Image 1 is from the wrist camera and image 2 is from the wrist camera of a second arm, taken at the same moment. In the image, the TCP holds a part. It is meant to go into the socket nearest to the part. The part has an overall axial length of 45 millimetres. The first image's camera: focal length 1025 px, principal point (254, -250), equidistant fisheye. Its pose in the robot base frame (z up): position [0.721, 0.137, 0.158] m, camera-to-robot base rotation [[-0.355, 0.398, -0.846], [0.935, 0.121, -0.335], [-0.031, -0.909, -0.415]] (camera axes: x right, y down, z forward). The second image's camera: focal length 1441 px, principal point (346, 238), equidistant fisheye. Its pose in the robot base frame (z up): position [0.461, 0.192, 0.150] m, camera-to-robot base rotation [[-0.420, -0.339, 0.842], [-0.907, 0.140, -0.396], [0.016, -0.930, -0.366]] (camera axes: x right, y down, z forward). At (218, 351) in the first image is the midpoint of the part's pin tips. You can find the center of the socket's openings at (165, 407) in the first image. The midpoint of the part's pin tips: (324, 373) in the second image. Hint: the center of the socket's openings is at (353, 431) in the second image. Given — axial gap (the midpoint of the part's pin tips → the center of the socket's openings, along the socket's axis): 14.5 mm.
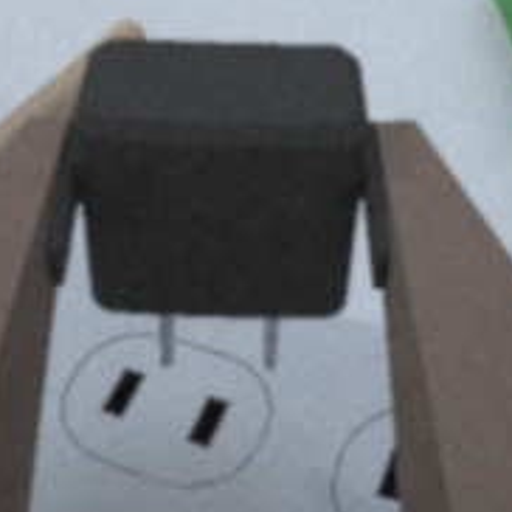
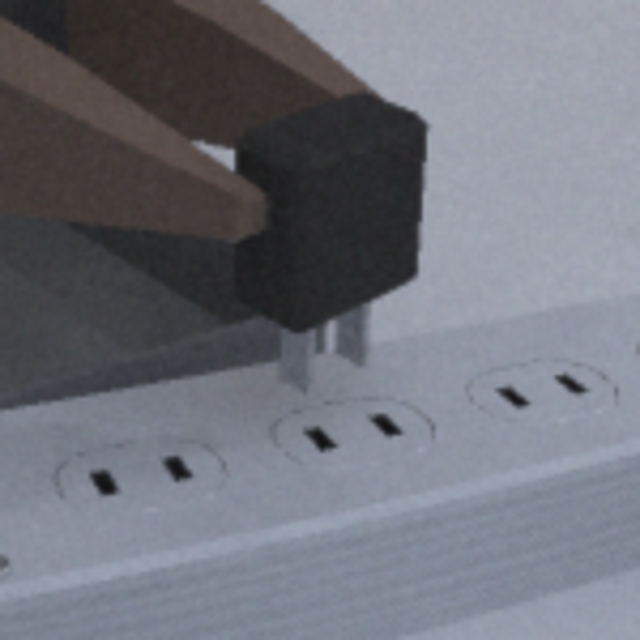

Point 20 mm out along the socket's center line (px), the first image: (150, 332)
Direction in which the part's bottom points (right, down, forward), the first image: [-0.03, 0.94, 0.33]
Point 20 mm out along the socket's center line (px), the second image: (355, 328)
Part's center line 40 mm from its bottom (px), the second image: (332, 154)
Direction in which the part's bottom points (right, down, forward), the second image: [-0.04, 0.89, 0.46]
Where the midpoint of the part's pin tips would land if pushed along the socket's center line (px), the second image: (323, 449)
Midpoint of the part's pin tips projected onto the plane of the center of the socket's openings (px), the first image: (224, 404)
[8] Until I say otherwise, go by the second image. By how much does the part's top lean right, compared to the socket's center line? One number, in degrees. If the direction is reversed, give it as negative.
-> +1.4
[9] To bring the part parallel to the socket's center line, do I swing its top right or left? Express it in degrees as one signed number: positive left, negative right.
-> +1.4
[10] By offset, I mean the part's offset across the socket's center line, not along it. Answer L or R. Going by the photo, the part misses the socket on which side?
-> L
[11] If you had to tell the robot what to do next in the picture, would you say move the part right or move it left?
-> I'd say move it right.
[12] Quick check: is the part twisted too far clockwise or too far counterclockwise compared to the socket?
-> counterclockwise
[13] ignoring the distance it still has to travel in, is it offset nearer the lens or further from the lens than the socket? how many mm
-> nearer the lens, 6.2 mm
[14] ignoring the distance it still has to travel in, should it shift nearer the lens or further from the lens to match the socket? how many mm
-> further from the lens, 6.2 mm
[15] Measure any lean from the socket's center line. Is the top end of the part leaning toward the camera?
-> Yes
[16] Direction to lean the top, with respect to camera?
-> Away from the camera.
